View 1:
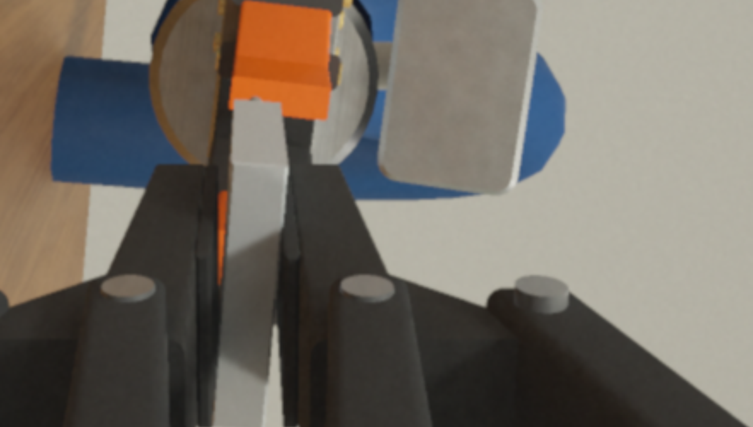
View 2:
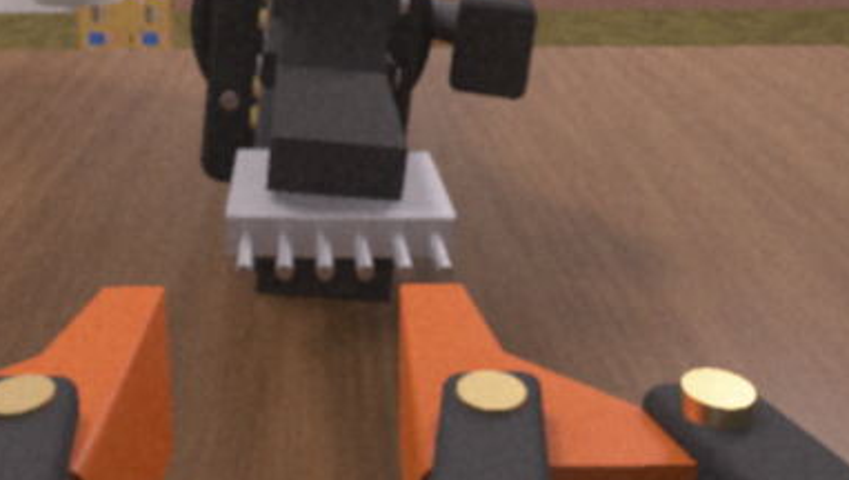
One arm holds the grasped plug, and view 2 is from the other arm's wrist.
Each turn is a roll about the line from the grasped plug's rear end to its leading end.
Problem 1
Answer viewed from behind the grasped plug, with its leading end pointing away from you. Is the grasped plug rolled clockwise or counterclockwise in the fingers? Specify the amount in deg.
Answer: 4 degrees clockwise
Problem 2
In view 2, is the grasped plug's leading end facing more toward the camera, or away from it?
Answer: toward
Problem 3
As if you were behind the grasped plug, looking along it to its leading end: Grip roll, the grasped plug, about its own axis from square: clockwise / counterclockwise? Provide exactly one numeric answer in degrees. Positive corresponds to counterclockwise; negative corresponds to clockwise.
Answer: -4
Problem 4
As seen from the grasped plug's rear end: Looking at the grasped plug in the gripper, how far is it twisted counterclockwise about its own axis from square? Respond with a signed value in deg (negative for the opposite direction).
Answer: -4
